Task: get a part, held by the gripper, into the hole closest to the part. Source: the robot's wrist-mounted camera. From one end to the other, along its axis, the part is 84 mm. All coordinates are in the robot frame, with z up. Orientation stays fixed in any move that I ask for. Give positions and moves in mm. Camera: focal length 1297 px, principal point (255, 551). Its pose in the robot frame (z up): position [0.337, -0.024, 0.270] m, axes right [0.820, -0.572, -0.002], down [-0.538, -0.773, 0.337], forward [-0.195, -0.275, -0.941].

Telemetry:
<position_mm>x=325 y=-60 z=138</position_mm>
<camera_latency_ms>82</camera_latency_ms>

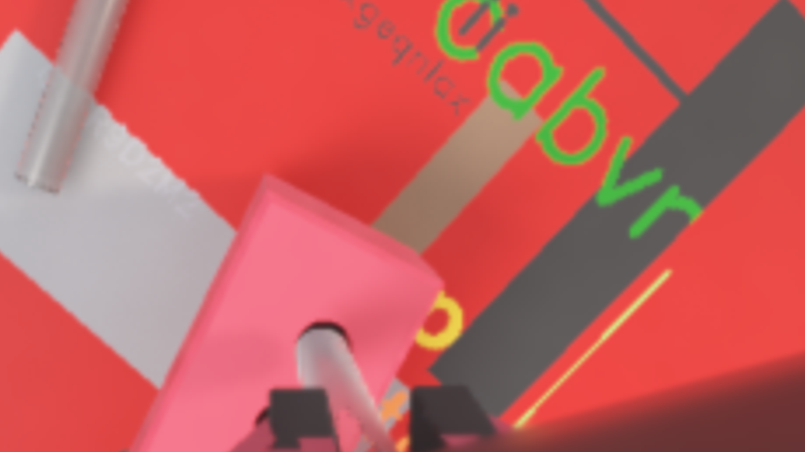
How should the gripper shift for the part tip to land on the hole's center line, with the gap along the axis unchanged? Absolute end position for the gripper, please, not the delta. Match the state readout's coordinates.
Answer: x=325 y=-61 z=138

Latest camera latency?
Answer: 82 ms
